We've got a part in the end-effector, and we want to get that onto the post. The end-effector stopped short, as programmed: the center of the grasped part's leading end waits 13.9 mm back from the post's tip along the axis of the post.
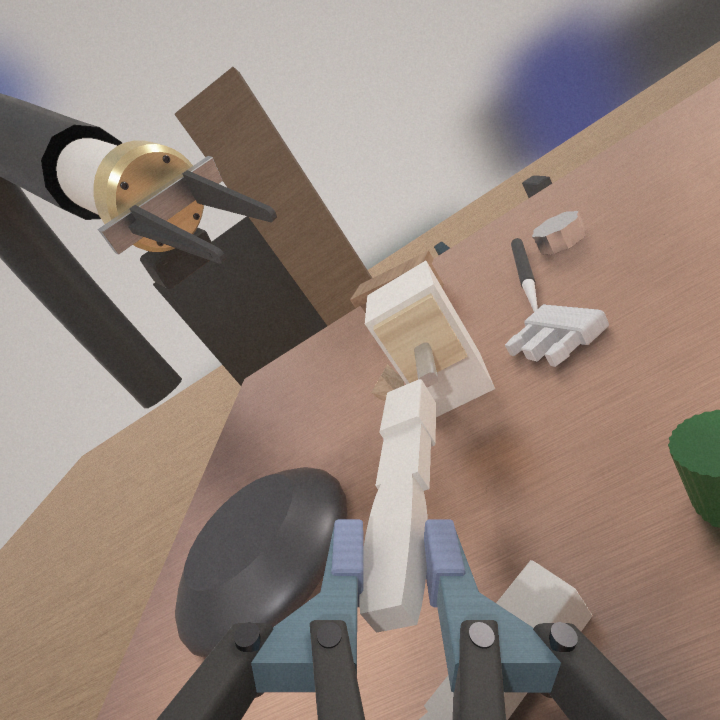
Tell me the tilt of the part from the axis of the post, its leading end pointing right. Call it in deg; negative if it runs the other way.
+7
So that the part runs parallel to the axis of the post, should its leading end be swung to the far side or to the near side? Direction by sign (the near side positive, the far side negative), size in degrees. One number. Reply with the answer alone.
0
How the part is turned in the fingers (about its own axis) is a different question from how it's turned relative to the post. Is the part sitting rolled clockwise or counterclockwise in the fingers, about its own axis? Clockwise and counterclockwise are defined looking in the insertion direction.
Counterclockwise
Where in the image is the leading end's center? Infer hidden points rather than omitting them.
(411, 398)
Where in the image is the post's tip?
(428, 380)
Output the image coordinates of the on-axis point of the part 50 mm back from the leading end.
(401, 497)
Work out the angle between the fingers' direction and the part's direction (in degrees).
9°
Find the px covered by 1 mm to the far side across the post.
2.1
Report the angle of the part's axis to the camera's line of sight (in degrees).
33°
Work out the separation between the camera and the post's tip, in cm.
18.2 cm
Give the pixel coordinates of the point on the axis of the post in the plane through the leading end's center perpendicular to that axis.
(431, 398)
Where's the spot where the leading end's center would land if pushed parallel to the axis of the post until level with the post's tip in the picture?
(409, 380)
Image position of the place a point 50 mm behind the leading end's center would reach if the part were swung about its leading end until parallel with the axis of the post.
(421, 495)
